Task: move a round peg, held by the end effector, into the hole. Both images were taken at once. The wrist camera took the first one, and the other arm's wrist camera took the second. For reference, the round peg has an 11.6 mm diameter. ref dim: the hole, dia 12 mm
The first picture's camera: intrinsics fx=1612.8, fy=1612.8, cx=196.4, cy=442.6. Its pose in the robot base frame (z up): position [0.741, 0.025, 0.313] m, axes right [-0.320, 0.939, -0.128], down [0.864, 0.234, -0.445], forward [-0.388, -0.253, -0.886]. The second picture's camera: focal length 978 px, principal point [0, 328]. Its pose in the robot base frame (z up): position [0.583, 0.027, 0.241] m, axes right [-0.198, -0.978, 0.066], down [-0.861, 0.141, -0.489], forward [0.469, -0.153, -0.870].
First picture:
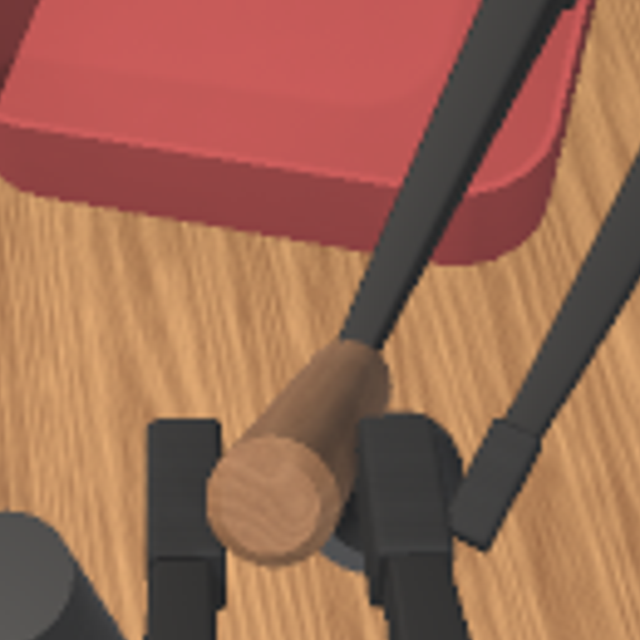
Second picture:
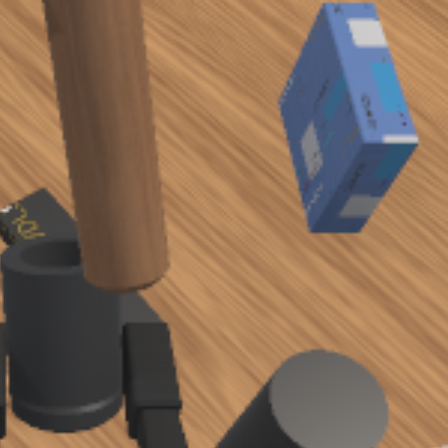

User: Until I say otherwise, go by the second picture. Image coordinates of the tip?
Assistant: [128, 279]

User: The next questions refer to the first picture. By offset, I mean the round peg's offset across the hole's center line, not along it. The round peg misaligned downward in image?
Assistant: No

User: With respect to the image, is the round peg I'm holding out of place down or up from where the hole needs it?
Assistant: up

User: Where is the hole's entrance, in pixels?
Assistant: [367, 507]

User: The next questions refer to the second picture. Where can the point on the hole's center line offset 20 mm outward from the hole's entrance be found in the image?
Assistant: [53, 120]

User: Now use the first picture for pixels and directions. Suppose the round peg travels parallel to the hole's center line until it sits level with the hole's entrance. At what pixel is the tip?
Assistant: [349, 383]

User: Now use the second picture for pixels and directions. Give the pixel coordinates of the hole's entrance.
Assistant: [59, 253]

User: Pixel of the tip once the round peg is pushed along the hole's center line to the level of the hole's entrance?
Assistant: [128, 284]

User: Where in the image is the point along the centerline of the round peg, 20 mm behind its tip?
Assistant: [109, 137]

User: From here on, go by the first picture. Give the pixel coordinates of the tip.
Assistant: [348, 384]

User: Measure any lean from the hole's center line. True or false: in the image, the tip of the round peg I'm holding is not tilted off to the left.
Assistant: False

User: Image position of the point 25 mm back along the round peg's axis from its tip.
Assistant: [327, 415]

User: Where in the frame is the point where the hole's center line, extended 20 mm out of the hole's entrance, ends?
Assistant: [334, 543]

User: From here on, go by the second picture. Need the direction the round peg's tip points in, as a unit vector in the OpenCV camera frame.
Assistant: [0.18, 0.88, 0.44]
